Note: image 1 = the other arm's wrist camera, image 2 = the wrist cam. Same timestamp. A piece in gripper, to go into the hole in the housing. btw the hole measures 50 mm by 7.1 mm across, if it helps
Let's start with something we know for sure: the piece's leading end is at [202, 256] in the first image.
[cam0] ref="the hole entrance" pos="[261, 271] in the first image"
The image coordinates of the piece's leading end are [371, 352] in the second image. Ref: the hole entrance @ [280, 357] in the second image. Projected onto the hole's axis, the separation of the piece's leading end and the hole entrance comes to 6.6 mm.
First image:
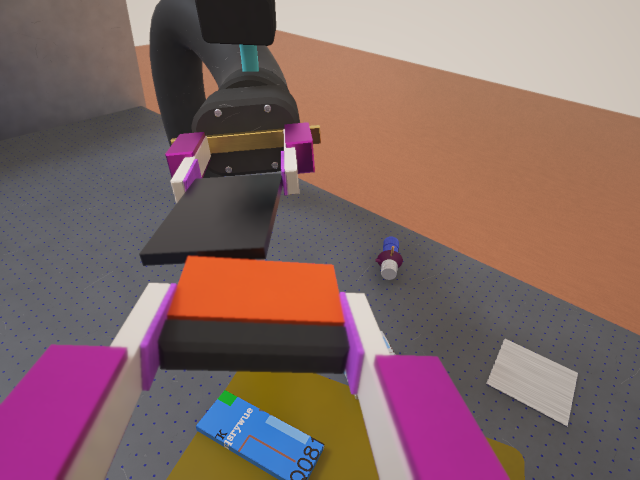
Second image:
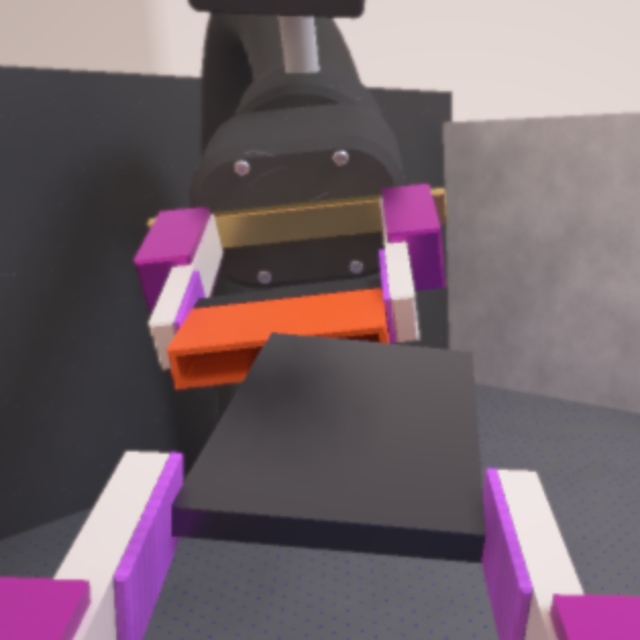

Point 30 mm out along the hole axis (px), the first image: [264, 233]
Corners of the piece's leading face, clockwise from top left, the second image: [271, 331], [472, 351], [470, 372], [271, 353]
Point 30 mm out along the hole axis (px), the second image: [267, 406]
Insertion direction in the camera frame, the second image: [-0.10, -0.39, 0.92]
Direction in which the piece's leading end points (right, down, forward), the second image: [-0.01, -0.40, 0.92]
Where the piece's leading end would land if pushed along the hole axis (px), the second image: [371, 343]
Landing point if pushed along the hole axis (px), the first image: [199, 266]
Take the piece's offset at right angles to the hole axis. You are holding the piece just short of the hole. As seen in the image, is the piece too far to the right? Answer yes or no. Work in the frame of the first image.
No
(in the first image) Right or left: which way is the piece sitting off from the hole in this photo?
left
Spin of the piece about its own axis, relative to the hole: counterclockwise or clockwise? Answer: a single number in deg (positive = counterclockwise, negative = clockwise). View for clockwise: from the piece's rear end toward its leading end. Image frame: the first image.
-11.2
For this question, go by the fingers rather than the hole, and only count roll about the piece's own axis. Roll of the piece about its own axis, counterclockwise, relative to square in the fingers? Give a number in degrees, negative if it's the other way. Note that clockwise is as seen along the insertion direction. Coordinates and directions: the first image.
0.0
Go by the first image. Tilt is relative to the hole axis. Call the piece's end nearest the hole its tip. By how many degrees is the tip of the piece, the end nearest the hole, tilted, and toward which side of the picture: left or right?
5.3° to the left
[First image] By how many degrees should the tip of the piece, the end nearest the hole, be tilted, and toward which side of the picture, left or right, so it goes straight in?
5.3° to the right
